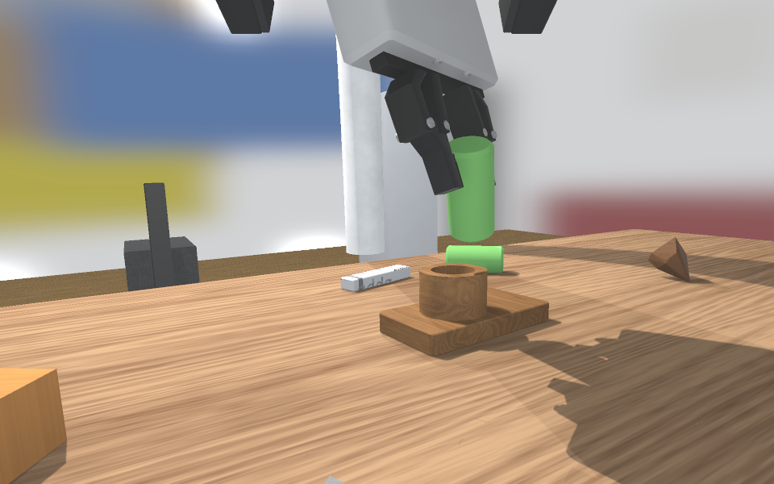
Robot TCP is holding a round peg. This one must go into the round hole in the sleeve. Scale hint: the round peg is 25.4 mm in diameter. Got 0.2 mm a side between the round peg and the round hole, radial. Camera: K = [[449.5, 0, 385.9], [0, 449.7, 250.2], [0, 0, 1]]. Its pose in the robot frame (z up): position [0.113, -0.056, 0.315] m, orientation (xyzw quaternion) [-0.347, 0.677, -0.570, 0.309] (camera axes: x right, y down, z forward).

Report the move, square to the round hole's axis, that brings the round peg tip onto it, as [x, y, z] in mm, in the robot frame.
[9.3, 5.9, 0.0]

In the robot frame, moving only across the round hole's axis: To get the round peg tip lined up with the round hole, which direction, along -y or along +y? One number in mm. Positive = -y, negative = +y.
-5.9

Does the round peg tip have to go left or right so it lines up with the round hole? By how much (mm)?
left, 10.7 mm

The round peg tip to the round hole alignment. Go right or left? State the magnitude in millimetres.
left, 10.7 mm

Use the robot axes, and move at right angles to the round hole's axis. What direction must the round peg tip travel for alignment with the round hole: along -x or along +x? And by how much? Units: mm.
+x, 9.3 mm

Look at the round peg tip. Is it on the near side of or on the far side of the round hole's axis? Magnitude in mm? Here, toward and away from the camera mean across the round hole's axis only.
Hard to tell from this view: somewhere between 7.0 mm to the near side and 6.0 mm to the far side. A closer look or another angle would help.

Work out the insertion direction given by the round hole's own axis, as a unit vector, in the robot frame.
[0.00, 0.00, -1.00]

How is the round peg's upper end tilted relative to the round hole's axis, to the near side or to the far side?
near side

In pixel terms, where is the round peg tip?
(471, 232)

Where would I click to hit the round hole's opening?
(452, 269)

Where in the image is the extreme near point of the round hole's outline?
(452, 274)

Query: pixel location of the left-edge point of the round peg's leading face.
(452, 232)

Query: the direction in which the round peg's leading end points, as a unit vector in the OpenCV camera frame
[0.14, 0.81, 0.57]

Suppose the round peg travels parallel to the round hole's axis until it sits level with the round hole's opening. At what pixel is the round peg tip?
(471, 270)

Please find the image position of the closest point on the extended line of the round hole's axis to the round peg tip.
(452, 231)
